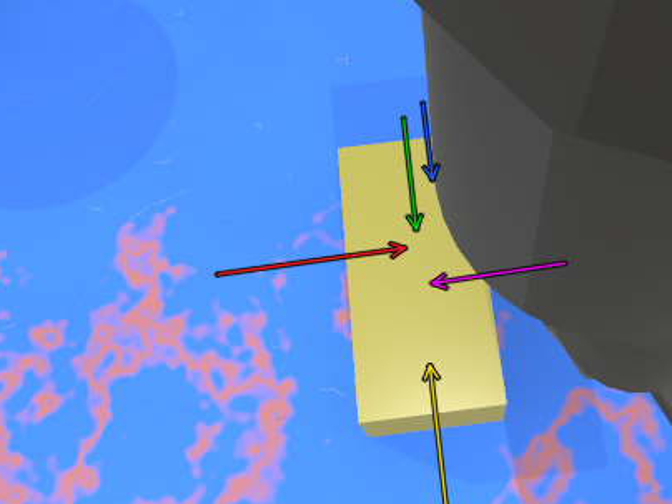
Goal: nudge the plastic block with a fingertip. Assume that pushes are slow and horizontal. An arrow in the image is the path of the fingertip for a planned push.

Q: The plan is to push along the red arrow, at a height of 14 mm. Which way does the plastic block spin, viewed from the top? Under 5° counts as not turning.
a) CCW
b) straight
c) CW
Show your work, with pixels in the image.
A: The push goes from [217, 274] to [404, 248].
In the image, it goes mostly right.
The center of mass is at [418, 282].
The push's line passes above the center of mass.
Pushing right, above the center of mass, turns it clockwise.
Answer: c
